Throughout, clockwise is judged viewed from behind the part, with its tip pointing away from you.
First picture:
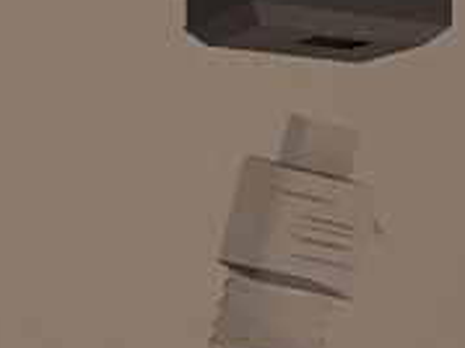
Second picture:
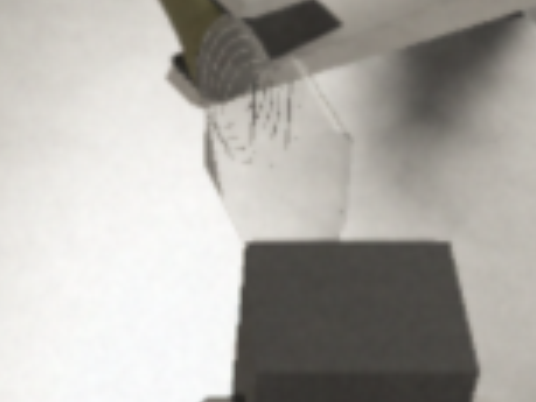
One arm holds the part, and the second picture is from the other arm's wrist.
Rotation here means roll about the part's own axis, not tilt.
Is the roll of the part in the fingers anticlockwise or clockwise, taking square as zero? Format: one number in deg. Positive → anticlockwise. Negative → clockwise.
-17

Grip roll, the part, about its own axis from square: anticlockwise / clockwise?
Clockwise
